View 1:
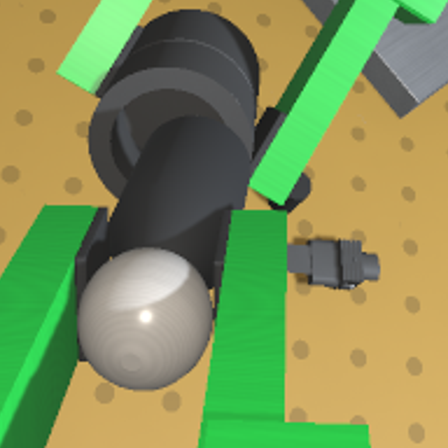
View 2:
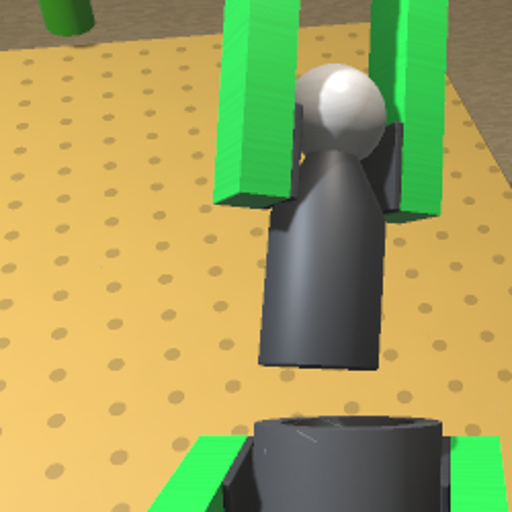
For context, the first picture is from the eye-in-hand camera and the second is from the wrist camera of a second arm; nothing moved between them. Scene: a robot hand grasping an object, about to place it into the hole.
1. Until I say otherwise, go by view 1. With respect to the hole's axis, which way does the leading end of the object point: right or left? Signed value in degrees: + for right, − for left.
2
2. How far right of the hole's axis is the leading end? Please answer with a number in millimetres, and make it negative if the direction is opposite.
7.7
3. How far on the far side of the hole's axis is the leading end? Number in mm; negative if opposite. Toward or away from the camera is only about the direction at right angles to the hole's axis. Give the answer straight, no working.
-2.4
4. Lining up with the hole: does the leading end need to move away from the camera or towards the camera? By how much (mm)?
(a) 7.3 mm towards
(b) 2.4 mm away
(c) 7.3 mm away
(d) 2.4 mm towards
b
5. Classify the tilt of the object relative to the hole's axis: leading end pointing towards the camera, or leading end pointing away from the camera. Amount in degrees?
Towards, 1 deg
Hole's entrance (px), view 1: (170,144)
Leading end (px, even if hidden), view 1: (196,165)
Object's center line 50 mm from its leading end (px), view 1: (156,285)
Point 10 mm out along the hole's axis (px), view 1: (164,162)
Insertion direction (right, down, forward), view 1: [0.03, -0.28, 0.96]
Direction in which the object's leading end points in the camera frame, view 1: [0.08, -0.28, 0.96]
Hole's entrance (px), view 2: (349,421)
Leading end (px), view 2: (318,368)
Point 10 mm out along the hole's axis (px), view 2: (350,377)
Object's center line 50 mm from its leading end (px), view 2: (332,155)
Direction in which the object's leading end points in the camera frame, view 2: [-0.04, 0.98, -0.17]
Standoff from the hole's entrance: 12.2 mm
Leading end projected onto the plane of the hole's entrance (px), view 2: (317,423)
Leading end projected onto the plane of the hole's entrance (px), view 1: (201,144)
